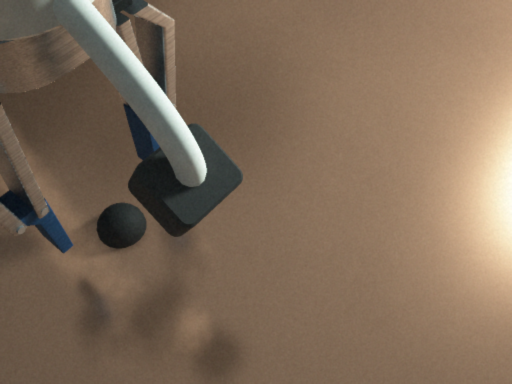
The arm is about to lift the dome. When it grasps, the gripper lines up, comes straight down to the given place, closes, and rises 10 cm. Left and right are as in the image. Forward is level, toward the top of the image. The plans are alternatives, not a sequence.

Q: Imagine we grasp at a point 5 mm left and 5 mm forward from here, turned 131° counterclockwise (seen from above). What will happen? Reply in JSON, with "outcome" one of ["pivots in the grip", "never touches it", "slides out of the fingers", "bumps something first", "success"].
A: {"outcome": "never touches it"}

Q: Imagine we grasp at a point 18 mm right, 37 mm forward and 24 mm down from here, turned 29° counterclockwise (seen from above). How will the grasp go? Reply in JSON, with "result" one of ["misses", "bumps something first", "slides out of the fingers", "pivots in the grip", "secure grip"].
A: {"result": "bumps something first"}

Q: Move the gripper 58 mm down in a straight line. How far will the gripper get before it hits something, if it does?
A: About 37 mm

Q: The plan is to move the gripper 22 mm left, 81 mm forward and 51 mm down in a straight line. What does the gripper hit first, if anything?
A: The table

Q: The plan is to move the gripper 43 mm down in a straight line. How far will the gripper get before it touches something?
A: About 37 mm
